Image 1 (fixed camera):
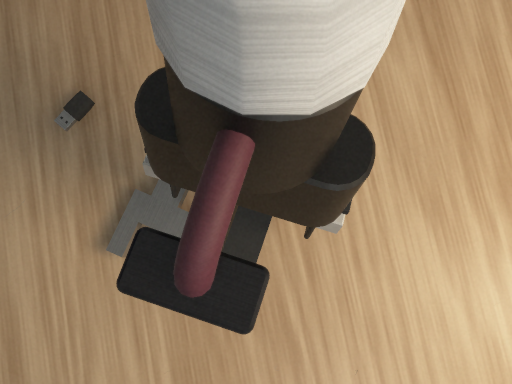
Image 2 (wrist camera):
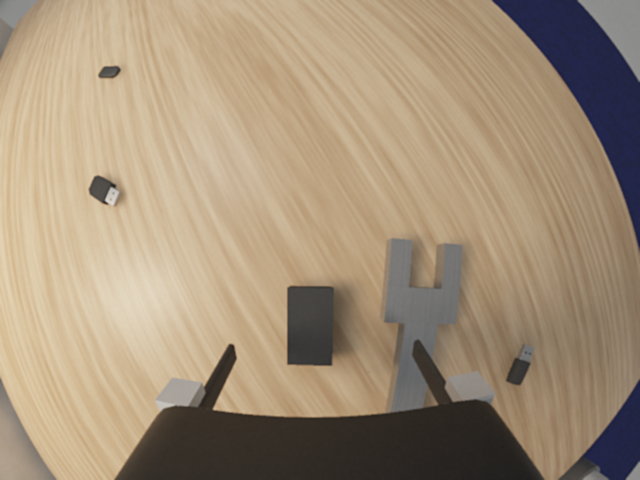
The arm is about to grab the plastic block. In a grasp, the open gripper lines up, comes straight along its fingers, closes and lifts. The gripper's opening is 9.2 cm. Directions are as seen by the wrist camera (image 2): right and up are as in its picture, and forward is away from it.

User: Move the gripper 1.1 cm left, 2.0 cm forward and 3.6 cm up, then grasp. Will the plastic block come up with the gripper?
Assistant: No.

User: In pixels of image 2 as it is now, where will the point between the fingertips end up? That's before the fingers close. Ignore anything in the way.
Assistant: (303, 279)

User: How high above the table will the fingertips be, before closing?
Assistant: 1.6 cm
